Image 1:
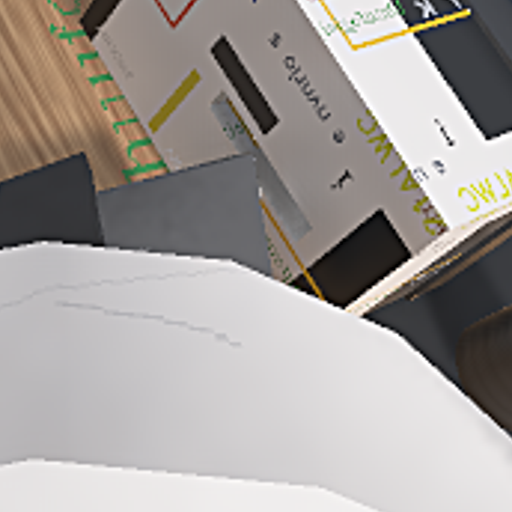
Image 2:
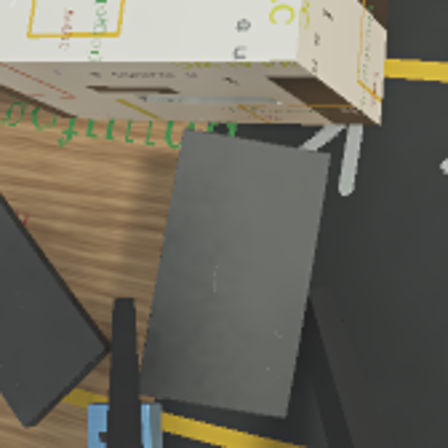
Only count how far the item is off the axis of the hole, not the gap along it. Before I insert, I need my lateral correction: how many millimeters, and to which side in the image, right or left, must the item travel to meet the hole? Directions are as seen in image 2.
8.4 mm, left
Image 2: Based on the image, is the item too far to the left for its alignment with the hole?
No
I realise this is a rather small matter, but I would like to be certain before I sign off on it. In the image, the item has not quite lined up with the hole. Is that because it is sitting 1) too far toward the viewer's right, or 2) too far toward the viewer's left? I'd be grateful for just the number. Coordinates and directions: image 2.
1
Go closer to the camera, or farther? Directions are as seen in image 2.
Farther.
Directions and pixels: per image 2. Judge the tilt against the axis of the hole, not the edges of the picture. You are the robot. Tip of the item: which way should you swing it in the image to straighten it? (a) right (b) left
b
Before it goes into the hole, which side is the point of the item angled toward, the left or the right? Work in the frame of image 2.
It's angled toward the right.
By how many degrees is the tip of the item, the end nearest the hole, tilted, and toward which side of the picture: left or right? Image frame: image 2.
3° to the right
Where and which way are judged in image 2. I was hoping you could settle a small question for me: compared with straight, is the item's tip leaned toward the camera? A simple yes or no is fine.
Yes
